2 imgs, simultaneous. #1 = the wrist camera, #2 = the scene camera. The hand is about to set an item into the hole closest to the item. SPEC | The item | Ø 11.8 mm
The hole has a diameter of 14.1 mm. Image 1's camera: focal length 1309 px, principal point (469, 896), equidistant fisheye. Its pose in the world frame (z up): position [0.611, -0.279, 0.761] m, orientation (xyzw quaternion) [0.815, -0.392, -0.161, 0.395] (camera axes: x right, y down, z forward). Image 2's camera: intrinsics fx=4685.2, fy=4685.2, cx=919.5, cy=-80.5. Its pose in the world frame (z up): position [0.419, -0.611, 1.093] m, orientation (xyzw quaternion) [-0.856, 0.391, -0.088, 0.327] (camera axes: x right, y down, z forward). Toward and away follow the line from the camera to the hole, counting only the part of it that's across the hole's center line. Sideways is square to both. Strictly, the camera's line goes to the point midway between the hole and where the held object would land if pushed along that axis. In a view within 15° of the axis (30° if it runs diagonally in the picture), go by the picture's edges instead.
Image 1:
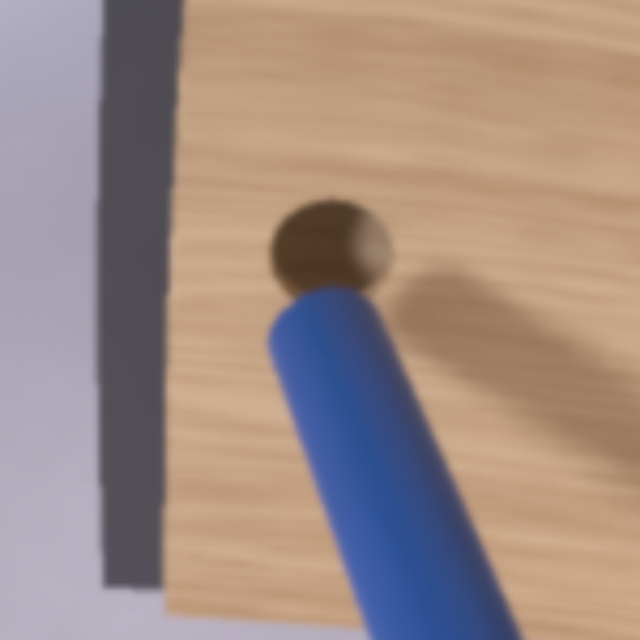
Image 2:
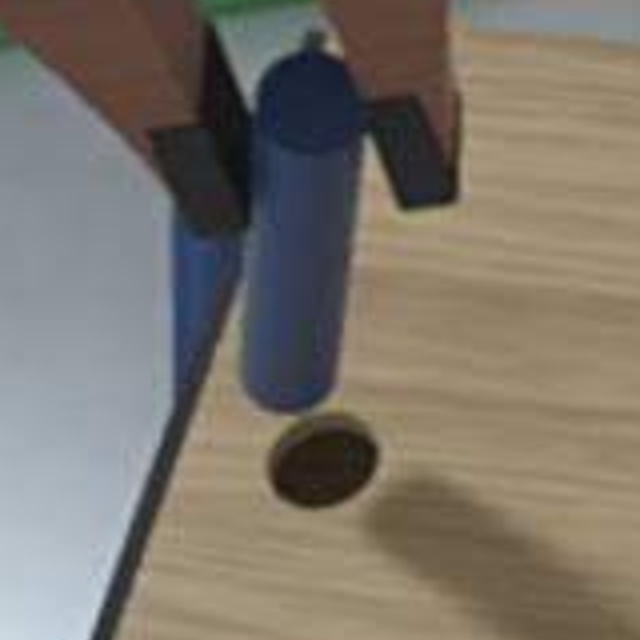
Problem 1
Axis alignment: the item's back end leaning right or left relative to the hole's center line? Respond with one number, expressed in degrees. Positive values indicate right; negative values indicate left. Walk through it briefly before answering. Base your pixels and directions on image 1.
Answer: Leading end at (325, 334)
30 mm back along its center line: (410, 548)
If it were straight, that would be at (310, 494)
The difference has a component of 106.8 px right
At about 11.98 px/mm, that's 106.8 / 11.98 = 8.9 mm
Its back end leans asin(8.9 / 30) = 17° that way, so its leading end points left
=> 17

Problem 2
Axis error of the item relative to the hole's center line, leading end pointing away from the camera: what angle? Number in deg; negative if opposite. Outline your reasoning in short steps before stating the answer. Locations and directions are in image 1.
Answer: Leading end at (325, 334)
30 mm back along its center line: (410, 548)
If it were straight, that would be at (310, 494)
The difference has a component of 59.5 px away from the camera
At about 9.84 px/mm, that's 59.5 / 9.84 = 6.0 mm
Its back end leans asin(6.0 / 30) = 12° that way, so its leading end points toward the camera
=> -12
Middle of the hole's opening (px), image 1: (331, 255)
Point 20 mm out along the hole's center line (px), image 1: (323, 330)
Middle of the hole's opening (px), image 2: (322, 460)
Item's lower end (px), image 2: (288, 368)
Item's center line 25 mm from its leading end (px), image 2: (294, 298)
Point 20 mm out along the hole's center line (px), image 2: (288, 369)
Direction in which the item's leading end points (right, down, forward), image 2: [-0.15, 0.40, 0.90]
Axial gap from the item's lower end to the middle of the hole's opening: 20.5 mm
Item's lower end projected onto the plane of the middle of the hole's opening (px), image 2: (323, 462)
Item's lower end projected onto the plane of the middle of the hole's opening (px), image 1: (332, 258)

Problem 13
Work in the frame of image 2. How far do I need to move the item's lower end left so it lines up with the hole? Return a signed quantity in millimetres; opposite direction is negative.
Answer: 0.0
